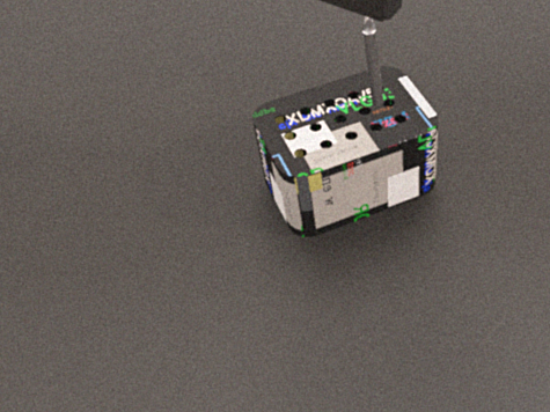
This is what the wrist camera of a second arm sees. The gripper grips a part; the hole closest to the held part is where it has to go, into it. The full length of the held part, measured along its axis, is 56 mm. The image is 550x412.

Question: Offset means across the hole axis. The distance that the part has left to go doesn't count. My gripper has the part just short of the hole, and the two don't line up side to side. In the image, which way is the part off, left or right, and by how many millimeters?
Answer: Right, 0.8 mm
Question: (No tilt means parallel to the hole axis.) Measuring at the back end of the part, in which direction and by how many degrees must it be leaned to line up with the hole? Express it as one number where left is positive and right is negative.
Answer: -4°
